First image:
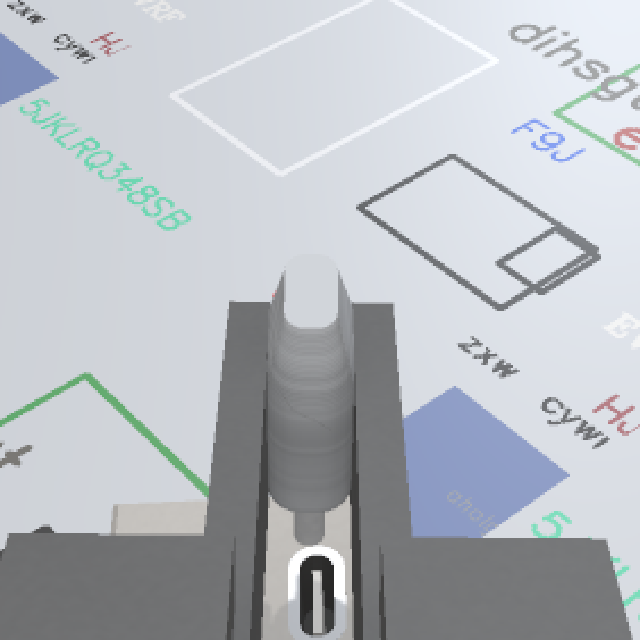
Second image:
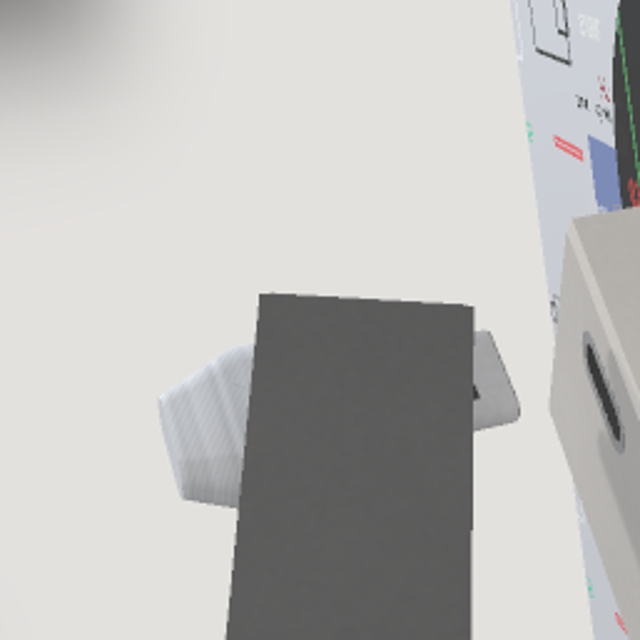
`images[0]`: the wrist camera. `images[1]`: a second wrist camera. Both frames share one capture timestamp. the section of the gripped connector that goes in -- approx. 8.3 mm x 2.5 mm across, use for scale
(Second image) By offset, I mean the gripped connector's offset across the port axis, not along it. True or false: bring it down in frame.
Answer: True
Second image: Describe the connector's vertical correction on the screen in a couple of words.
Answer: Move it down
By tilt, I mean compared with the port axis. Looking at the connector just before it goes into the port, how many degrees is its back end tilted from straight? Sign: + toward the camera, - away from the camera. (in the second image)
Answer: +5°
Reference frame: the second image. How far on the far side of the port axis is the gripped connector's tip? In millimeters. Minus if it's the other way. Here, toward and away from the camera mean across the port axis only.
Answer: 2.2
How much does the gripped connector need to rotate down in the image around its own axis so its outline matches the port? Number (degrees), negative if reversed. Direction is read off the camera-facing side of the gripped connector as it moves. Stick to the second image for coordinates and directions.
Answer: -1
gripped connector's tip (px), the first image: (309, 507)
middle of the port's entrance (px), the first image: (316, 595)
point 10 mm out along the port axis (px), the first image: (310, 514)
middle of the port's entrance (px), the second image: (603, 391)
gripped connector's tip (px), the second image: (503, 374)
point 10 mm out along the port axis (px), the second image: (476, 418)
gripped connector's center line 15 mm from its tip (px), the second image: (312, 416)
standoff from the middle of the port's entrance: 6.9 mm
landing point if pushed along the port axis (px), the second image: (589, 357)
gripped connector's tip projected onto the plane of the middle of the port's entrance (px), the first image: (313, 562)
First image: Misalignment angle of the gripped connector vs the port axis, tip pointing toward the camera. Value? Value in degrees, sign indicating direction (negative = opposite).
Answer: -4
